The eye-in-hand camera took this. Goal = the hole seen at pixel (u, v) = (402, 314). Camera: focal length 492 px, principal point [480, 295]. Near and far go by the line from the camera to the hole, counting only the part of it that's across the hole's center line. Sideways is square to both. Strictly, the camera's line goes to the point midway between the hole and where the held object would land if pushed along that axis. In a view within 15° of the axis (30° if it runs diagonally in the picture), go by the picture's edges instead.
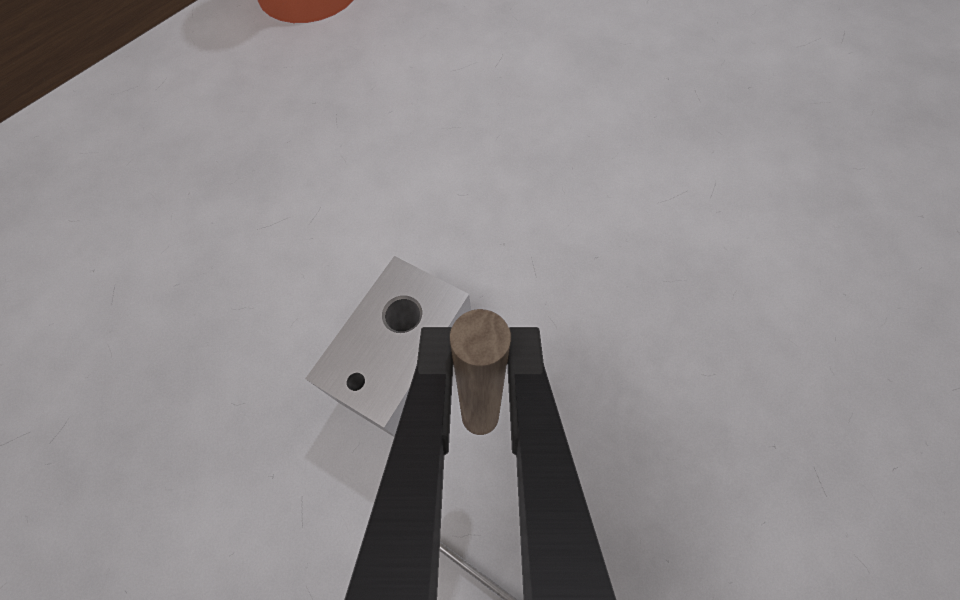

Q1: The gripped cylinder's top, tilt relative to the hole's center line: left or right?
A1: Right
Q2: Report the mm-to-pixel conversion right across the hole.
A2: 2.3
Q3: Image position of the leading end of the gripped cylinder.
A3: [480, 416]
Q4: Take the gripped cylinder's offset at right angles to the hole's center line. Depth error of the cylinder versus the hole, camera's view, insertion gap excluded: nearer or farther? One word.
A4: nearer
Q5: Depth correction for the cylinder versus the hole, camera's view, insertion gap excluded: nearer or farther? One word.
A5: farther
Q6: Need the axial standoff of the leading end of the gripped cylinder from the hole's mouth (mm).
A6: 16.4 mm
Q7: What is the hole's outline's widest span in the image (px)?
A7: 36 px
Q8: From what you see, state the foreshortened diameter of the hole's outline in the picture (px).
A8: 32 px
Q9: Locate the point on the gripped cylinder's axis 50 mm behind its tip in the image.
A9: [480, 373]
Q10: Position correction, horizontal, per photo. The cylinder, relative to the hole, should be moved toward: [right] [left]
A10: Left
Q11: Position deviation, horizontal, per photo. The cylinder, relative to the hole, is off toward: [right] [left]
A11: Right
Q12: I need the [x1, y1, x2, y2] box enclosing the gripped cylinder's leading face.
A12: [461, 397, 498, 435]
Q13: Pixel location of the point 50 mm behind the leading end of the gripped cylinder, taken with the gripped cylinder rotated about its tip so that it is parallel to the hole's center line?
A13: [473, 380]
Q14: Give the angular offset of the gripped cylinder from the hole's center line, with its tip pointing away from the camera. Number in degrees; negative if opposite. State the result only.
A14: -1.5
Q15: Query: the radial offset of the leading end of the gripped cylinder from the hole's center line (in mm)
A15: 58.1 mm
